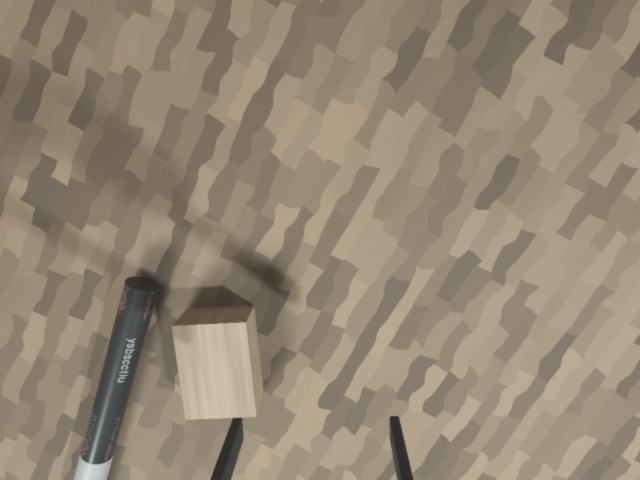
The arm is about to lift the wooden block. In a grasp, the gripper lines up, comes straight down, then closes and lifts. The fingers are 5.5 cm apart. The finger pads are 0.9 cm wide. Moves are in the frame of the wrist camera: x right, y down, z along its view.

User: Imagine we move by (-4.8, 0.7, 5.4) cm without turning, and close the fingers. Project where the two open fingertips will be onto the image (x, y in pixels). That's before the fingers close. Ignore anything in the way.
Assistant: (167, 396) and (276, 394)

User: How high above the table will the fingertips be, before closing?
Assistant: 1.2 cm

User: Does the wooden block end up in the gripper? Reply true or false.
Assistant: true

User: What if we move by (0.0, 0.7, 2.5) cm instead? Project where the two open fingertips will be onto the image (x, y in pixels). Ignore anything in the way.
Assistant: (253, 418) and (379, 417)

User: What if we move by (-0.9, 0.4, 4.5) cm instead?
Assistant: (241, 394) and (355, 393)

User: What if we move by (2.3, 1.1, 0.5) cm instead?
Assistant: (303, 450) and (445, 449)

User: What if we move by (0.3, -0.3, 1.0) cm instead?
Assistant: (256, 409) and (393, 408)

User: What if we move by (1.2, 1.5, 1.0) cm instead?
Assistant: (277, 453) and (414, 452)

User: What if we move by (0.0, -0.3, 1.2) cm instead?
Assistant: (247, 406) and (383, 405)
